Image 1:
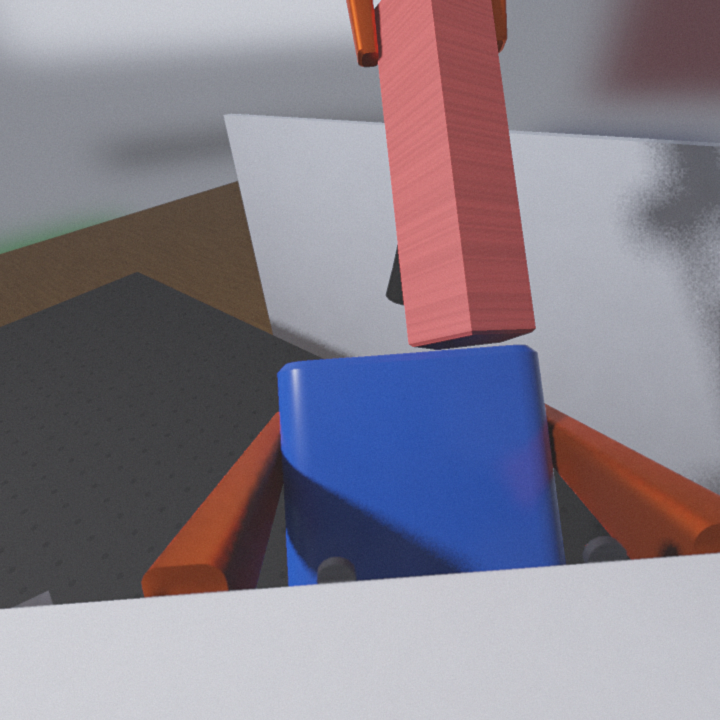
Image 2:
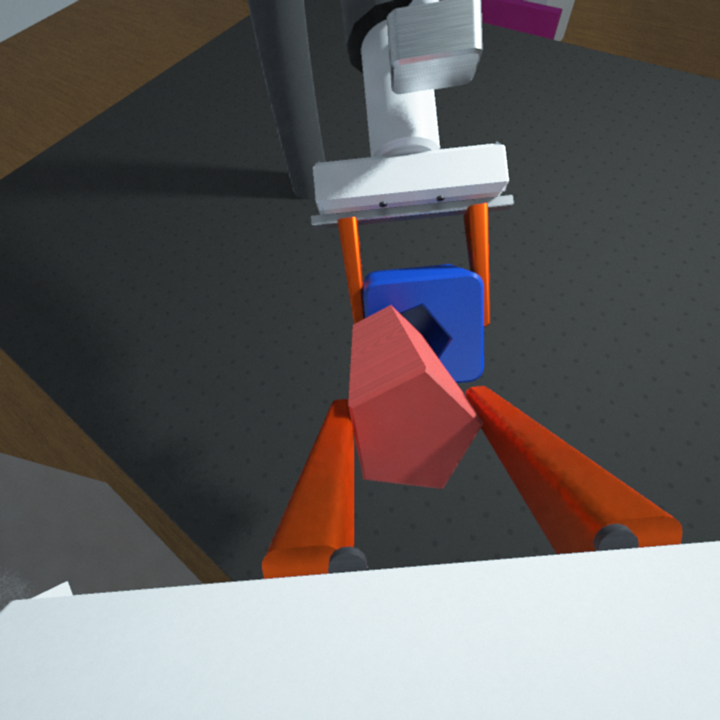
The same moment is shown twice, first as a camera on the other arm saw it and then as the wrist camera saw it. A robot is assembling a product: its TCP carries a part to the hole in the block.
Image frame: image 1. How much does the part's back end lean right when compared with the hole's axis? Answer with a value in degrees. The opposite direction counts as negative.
-1
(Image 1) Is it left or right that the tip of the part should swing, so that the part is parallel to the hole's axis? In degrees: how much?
1° left
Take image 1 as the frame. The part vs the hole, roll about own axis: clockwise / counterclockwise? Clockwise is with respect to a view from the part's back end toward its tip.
counterclockwise
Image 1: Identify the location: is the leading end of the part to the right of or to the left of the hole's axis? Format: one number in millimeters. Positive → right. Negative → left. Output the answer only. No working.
+16
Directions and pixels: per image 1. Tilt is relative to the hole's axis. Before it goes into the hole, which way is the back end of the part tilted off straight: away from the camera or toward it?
The back end is tilted 2° toward the camera.
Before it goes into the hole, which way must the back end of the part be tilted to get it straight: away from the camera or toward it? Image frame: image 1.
The back end must be tilted 2° away from the camera.
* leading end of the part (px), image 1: (469,342)
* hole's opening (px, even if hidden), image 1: (420,365)
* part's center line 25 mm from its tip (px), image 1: (460,266)
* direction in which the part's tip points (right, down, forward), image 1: [0.10, 0.99, -0.09]
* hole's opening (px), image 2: (412,342)
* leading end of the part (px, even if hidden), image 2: (385,340)
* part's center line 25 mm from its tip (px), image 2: (388,351)
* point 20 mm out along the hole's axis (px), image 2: (416,352)
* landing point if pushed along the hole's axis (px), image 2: (384,337)
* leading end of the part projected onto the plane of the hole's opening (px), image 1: (471,359)
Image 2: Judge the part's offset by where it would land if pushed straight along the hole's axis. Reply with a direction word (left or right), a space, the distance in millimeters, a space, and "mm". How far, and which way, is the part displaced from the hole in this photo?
left 14 mm
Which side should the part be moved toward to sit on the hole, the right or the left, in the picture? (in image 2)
right
